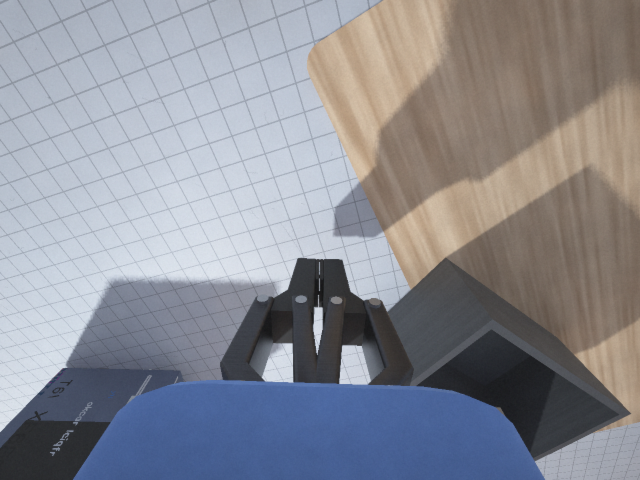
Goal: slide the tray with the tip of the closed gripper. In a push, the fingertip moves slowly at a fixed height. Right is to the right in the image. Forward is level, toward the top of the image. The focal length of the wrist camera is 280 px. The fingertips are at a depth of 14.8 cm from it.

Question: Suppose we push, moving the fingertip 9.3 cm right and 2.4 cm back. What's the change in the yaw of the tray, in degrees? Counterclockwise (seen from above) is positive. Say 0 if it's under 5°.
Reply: -31

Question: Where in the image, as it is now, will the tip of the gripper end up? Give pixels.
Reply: (485, 310)

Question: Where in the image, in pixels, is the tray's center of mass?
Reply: (482, 356)

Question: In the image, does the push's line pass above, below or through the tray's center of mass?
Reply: Above it

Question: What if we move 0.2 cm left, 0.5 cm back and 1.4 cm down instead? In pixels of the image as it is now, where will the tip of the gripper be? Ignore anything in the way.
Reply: (315, 266)

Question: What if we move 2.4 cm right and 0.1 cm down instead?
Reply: (363, 271)

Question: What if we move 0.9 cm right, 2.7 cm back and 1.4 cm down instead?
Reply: (335, 297)

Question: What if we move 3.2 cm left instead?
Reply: (259, 272)

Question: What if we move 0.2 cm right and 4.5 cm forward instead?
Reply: (324, 189)

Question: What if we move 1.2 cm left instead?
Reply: (296, 272)
